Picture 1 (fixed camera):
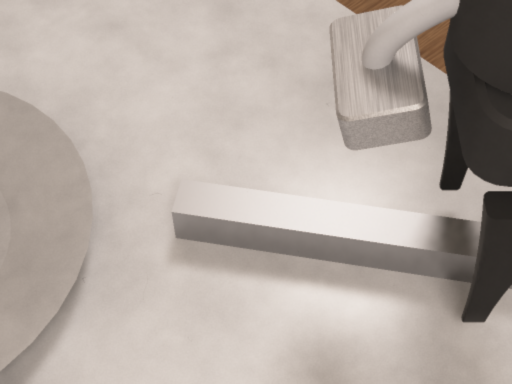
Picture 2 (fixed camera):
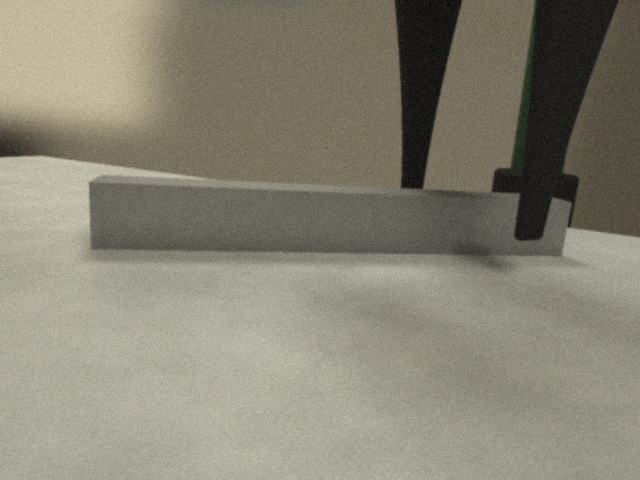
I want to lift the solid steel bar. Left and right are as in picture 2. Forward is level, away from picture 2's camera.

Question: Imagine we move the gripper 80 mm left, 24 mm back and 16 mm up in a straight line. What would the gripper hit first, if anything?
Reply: Nothing
